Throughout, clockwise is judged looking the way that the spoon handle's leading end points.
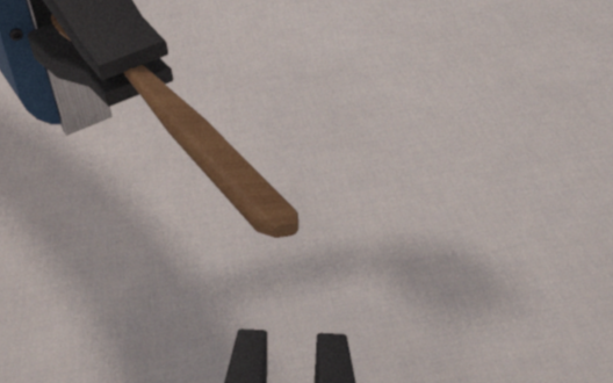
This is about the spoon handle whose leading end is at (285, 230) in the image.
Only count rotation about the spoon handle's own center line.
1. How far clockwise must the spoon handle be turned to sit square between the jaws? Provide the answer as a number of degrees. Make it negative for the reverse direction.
22
